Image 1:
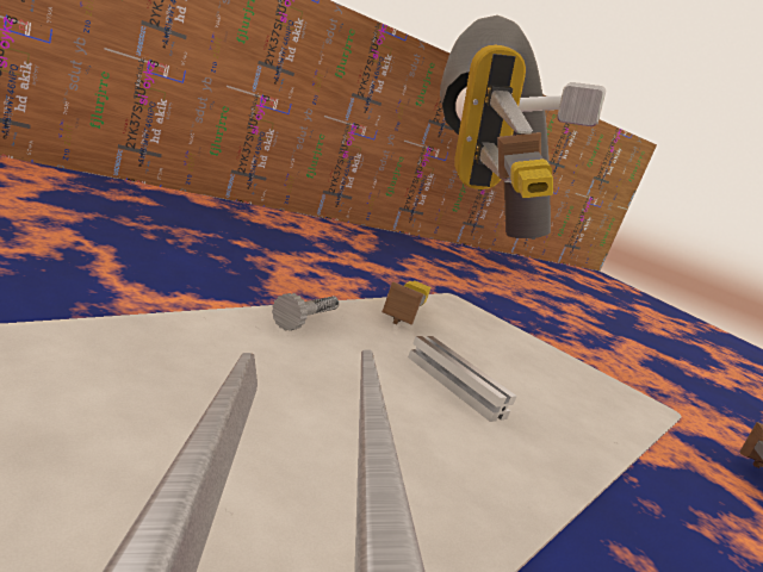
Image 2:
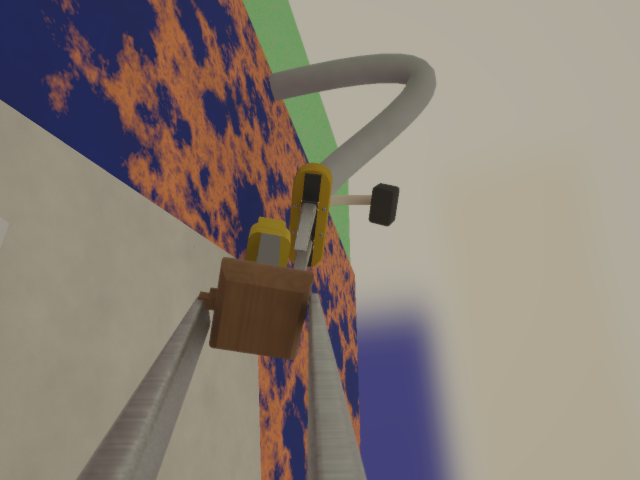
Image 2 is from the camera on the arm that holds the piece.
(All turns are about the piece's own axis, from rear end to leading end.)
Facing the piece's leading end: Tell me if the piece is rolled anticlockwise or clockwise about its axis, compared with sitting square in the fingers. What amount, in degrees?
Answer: 13° anticlockwise

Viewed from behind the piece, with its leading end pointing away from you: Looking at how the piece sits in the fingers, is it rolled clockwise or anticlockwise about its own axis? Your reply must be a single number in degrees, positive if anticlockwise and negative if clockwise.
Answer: -13
